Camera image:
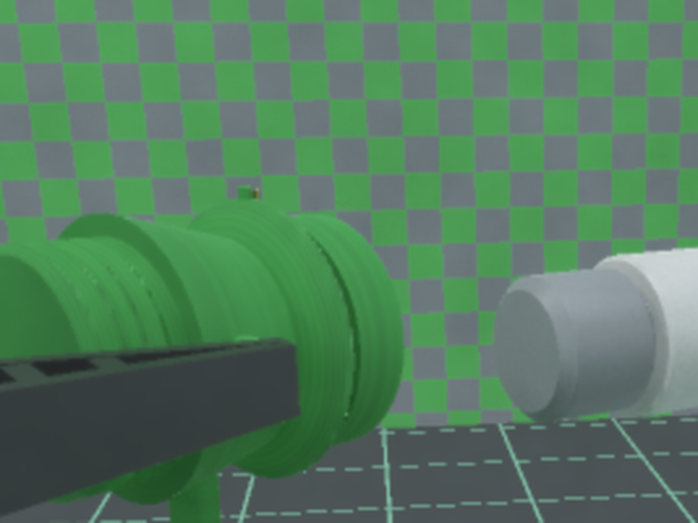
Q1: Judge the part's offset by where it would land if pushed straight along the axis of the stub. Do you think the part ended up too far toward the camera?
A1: No
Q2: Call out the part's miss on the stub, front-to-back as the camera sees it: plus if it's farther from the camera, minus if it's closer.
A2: +15.0 mm
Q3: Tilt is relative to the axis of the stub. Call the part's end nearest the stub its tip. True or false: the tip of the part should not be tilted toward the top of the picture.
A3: True
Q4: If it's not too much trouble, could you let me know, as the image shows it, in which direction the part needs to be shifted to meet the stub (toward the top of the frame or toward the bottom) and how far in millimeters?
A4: Toward the bottom of the frame, 7.2 mm
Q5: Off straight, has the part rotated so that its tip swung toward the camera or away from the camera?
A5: Away from the camera
